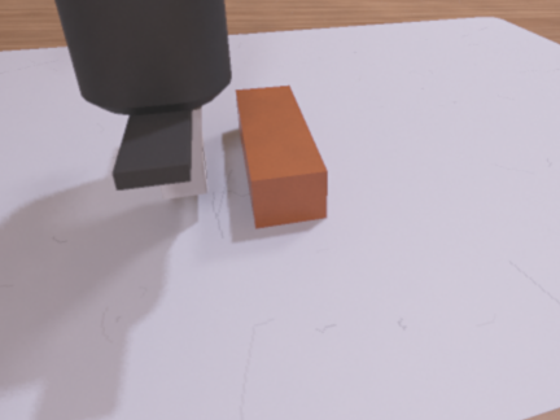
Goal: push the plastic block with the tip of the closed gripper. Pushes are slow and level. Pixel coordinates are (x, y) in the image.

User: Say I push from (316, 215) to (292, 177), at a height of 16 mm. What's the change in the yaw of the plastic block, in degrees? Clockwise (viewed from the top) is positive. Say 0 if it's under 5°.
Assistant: 0
